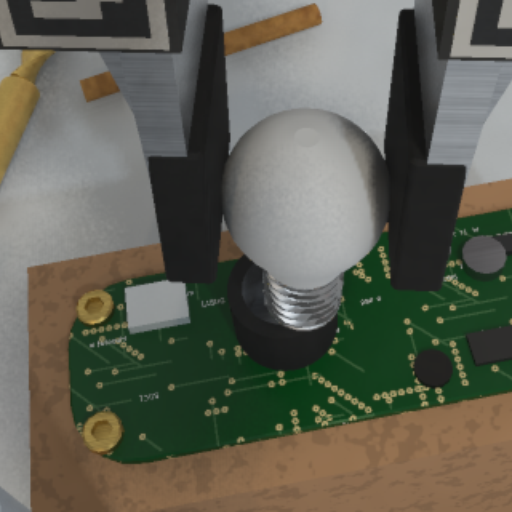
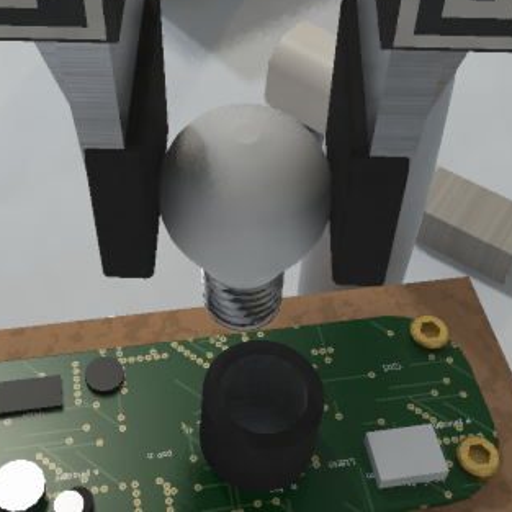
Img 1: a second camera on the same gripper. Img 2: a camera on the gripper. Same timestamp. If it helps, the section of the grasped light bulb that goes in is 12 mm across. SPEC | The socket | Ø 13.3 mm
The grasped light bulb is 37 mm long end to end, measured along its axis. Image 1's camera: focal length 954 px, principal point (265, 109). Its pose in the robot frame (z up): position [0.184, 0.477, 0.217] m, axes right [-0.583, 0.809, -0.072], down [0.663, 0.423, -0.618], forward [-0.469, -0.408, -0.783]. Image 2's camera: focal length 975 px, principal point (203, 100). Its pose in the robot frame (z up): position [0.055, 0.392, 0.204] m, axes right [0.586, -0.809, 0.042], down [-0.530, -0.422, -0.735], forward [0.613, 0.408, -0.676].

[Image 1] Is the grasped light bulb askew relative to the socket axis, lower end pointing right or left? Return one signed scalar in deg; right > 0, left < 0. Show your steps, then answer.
Lower end at (302, 297)
30 mm back along its center line: (306, 173)
If it were straight, that would be at (293, 188)
The difference has a component of 14.7 px right
At about 7.81 px/mm, that's 14.7 / 7.81 = 1.9 mm
Its tail end leans asin(1.9 / 30) = 4° that way, so its lower end points left
So: -4
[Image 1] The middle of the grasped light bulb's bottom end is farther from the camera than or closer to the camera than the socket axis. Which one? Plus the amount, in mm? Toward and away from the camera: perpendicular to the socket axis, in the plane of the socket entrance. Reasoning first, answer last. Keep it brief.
Image 1: lower end at (302, 297), socket at (281, 287)
Image 2: lower end at (242, 297), socket at (263, 392)
Let g be the gap along the axis, d the offset away from image 1's camera, and s the offset to the right in image 1
s ≈ 3.2 mm
In image 1 it looks -2.0 mm out along the axis: 0.47 g + 0.88 d - 0.02 s = -2.0
In image 2 it looks 12.7 mm out along the axis: 0.52 g - 0.83 d - 0.22 s = 12.7
Solving: g = 12.0 mm, d = -8.6 mm
So: Closer, 8.6 mm
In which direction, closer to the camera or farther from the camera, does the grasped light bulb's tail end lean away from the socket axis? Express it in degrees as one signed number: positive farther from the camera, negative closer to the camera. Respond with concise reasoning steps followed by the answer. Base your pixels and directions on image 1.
Lower end at (302, 297)
30 mm back along its center line: (306, 173)
If it were straight, that would be at (293, 188)
The difference has a component of 14.6 px farther from the camera
At about 6.5 px/mm, that's 14.6 / 6.5 = 2.2 mm
Its tail end leans asin(2.2 / 30) = 4° that way, so its lower end points closer to the camera
So: 4
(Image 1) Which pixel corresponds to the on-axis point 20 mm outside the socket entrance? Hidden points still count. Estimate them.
(273, 224)
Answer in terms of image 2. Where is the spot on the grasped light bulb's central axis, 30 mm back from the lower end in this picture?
(245, 170)
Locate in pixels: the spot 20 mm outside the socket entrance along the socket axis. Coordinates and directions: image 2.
(275, 314)
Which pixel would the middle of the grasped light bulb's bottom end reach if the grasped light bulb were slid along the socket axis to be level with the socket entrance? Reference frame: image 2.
(236, 344)
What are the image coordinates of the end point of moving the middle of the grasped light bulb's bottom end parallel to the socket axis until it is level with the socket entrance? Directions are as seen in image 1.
(305, 332)
